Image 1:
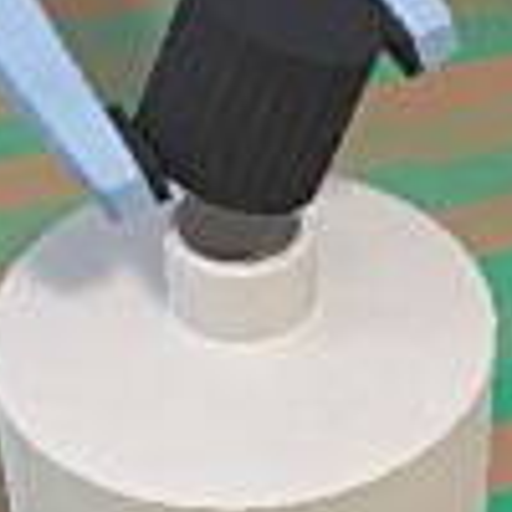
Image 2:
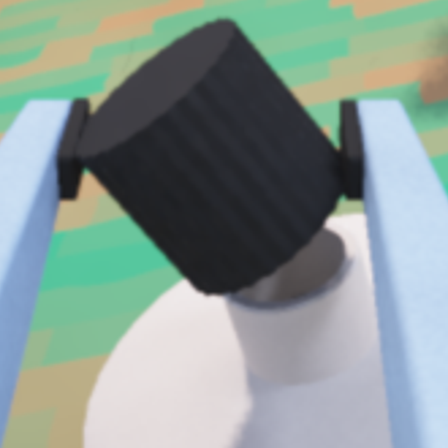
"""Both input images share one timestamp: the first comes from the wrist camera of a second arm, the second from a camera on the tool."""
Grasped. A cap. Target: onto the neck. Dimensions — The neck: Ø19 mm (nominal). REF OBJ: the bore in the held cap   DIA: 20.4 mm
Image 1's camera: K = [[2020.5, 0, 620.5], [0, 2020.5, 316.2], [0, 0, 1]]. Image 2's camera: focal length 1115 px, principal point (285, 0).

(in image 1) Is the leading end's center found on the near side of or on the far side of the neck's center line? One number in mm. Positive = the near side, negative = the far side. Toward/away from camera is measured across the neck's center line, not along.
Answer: -3.2
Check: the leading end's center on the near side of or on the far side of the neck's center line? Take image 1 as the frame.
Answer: Far side
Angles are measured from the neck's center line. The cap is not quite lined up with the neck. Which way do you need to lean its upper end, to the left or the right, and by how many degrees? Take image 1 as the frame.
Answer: To the left, 21°
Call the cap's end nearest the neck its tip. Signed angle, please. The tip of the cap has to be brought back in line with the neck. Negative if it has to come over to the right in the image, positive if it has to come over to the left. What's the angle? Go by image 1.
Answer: -21°
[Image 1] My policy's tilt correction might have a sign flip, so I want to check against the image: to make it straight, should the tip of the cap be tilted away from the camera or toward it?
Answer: The tip should be tilted away from the camera.
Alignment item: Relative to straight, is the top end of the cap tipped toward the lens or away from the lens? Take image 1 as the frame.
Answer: The top end is tipped 4° away from the lens.
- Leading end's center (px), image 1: (227, 154)
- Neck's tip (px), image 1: (239, 224)
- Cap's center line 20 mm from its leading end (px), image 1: (282, 23)
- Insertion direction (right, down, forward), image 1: [-0.08, 0.74, 0.67]
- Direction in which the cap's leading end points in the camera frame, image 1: [-0.43, 0.75, 0.50]
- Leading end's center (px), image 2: (269, 221)
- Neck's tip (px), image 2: (288, 261)
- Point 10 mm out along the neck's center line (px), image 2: (267, 198)
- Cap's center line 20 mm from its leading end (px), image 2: (168, 102)
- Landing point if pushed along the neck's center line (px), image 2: (287, 277)
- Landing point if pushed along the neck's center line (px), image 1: (230, 208)
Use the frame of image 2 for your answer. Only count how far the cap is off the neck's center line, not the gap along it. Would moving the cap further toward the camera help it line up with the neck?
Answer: No
